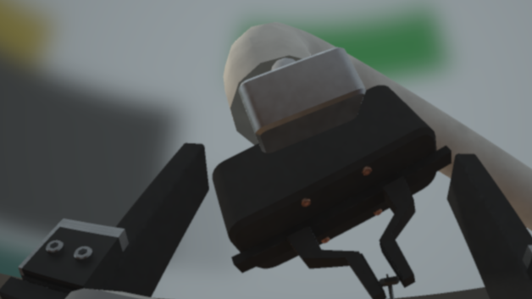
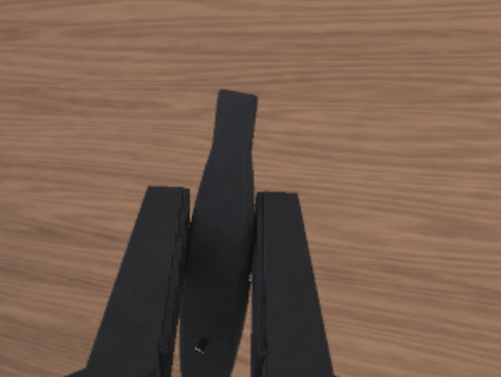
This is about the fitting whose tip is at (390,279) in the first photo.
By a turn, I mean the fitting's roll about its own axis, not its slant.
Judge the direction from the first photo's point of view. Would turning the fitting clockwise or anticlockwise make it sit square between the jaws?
Anticlockwise
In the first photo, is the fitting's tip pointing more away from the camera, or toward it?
Toward
